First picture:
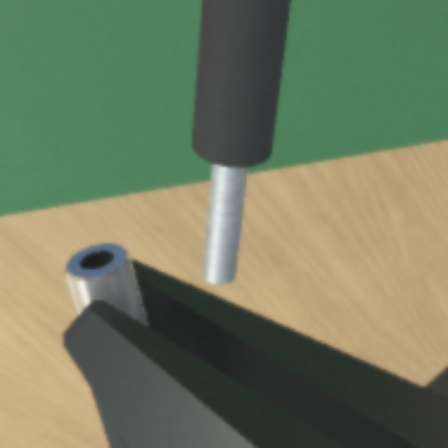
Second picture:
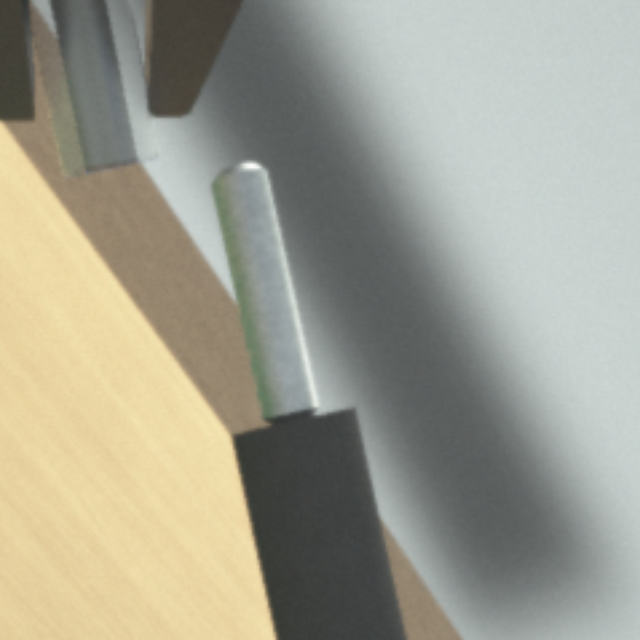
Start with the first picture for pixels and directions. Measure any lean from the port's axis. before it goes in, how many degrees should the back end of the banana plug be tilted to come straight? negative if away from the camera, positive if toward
-6°
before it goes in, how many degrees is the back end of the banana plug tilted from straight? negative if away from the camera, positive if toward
+6°
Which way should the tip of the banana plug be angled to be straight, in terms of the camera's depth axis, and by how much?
Toward the camera, 6°
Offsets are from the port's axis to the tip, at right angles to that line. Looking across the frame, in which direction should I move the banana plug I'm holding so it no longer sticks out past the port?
To the left.
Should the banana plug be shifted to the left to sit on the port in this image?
Yes
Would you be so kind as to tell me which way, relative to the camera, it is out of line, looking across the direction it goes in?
Toward the camera
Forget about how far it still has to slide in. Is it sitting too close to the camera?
Yes
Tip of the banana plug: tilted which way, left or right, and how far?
14° to the left
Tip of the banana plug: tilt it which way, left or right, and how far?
14° to the right
